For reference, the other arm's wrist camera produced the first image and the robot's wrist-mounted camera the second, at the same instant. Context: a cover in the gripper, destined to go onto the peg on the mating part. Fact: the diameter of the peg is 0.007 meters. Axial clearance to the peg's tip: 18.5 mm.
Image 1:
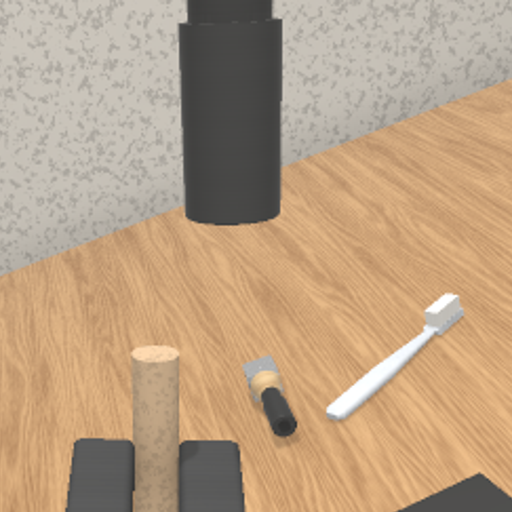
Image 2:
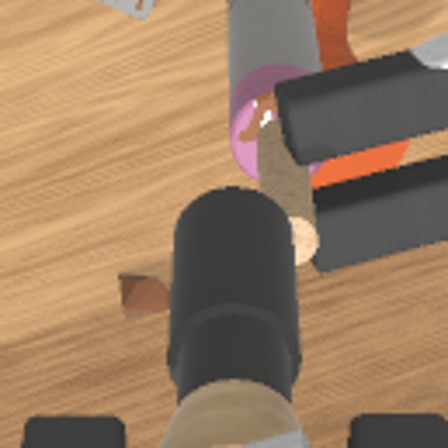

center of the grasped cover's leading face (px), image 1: (232, 215)
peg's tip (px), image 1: (155, 353)
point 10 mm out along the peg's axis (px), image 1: (154, 285)
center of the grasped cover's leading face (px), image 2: (233, 239)
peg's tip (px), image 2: (289, 241)
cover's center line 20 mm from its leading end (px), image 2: (234, 337)
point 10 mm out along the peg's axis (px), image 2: (293, 280)
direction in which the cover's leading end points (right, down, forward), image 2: [-0.03, -0.65, 0.76]
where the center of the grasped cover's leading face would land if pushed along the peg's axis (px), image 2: (231, 169)
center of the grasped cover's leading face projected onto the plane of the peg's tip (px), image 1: (228, 341)
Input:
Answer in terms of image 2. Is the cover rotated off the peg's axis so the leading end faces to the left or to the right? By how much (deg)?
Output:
0.7° right
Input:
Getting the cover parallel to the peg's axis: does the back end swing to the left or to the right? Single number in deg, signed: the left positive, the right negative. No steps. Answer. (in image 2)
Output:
-0.7
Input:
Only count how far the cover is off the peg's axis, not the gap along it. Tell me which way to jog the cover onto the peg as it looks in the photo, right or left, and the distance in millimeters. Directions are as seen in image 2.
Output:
Right, 6.6 millimeters
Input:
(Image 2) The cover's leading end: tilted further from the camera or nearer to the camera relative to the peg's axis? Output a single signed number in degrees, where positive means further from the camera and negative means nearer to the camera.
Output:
-2.7
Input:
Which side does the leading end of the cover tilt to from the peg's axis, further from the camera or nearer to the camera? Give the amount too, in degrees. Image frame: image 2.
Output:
2.7° nearer
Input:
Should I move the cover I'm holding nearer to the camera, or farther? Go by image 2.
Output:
I should move it farther.
